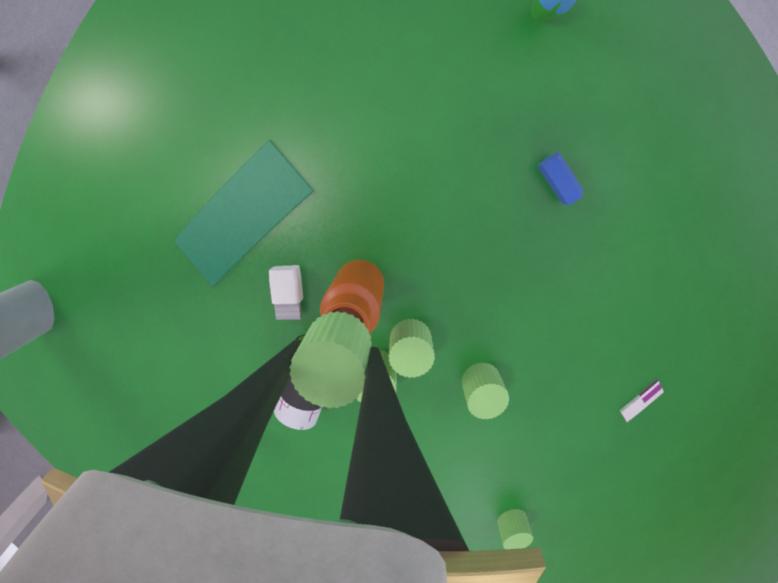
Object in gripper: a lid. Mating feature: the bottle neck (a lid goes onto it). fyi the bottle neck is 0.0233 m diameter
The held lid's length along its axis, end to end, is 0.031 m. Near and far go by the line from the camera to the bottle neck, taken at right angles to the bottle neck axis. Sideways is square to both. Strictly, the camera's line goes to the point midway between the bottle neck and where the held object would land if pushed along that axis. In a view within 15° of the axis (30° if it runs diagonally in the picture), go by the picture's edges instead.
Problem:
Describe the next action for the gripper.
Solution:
It's lined up and straight, so slide it straight on.
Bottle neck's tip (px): x=345, y=325
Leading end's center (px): x=339, y=342
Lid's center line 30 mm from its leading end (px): x=327, y=375
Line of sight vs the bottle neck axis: 23 degrees
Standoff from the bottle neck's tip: 20 mm
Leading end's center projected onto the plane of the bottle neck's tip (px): x=344, y=325
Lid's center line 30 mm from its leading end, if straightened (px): x=327, y=375
